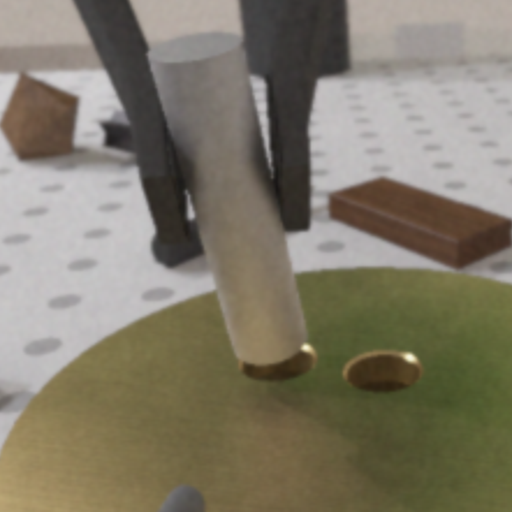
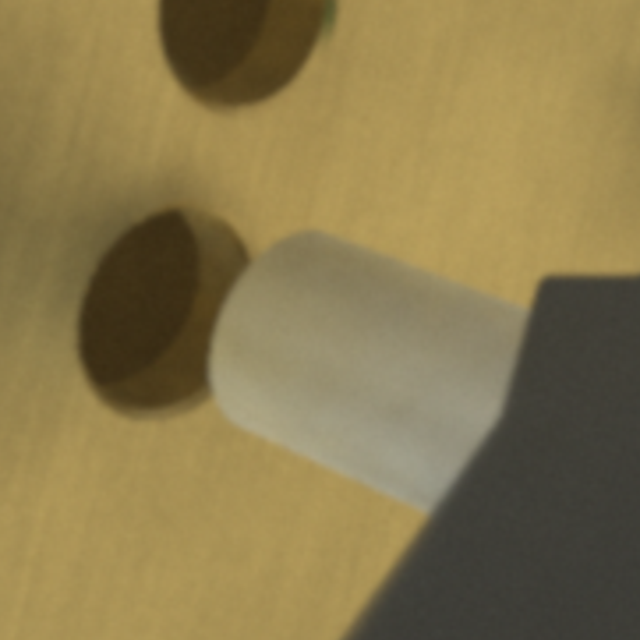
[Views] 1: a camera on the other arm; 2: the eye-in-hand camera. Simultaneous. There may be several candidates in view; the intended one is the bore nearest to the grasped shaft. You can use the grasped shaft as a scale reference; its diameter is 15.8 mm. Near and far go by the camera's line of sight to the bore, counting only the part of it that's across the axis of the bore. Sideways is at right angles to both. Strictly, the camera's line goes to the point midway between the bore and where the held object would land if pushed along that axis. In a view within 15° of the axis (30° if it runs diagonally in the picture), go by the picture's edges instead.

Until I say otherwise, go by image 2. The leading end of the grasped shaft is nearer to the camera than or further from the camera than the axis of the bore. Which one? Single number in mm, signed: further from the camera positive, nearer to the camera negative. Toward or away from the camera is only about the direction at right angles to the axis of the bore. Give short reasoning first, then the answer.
Image 2: tip at (287, 329), bore at (176, 311)
Image 1: tip at (270, 341), bore at (277, 360)
Let g be the gap along the axis, d the offset away from image 2's camera, and s the offset downward in image 2
s ≈ -1.7 mm
In image 2 it looks 8.1 mm out along the axis: 0.65 g + 0.76 d + 0.01 s = 8.1
In image 1 it looks 4.3 mm out along the axis: 0.86 g - 0.41 d + 0.3 s = 4.3
Solving: g = 7.6 mm, d = 4.2 mm
Final answer: 4.2

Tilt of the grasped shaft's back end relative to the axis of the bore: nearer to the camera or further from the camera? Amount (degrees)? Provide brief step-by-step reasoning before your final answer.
Tip at (287, 329)
10 mm back along its center line: (388, 371)
If it were straight, that would be at (377, 363)
The difference has a component of 13.9 px further from the camera
At about 9.3 px/mm, that's 13.9 / 9.3 = 1.5 mm
Its back end leans asin(1.5 / 10) = 9° that way, so its tip points nearer to the camera
Final answer: Further, 9°
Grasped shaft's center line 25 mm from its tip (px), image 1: (244, 240)
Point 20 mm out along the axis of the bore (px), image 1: (268, 279)
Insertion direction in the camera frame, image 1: [0.01, 0.87, 0.49]
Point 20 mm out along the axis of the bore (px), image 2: (353, 381)
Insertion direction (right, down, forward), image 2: [-0.79, -0.18, 0.59]
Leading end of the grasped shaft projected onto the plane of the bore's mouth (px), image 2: (224, 305)
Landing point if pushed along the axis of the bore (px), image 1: (274, 371)
